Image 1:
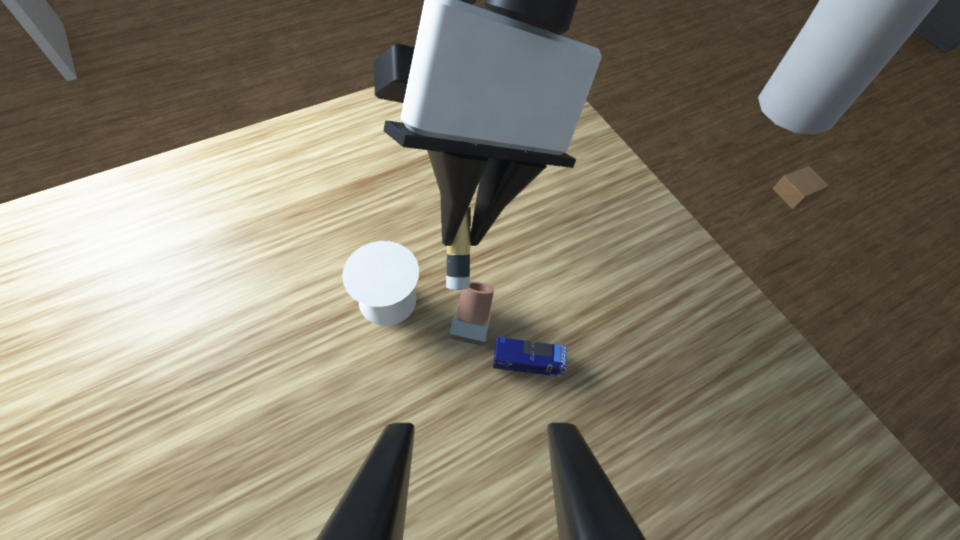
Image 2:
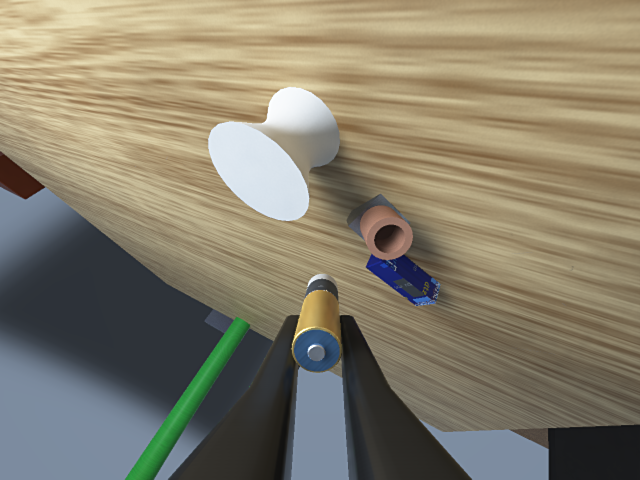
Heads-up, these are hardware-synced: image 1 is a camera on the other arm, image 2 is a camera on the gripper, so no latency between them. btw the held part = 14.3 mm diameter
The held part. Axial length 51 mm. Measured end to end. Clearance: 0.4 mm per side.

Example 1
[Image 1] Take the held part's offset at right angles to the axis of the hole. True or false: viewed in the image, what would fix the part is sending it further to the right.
True

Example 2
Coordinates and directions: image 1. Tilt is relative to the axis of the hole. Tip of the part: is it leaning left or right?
Right.

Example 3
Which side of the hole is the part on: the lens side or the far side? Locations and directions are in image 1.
the lens side

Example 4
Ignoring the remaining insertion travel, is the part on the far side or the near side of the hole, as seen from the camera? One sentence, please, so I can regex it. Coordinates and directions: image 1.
It is on the near side.

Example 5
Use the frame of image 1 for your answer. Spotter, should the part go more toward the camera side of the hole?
No

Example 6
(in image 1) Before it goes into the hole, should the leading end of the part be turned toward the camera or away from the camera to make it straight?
away

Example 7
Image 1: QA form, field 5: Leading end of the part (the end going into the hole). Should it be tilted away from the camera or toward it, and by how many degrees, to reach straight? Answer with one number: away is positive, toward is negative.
8°

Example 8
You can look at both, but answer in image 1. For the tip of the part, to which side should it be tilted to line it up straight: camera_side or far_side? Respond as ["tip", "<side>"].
["tip", "far_side"]
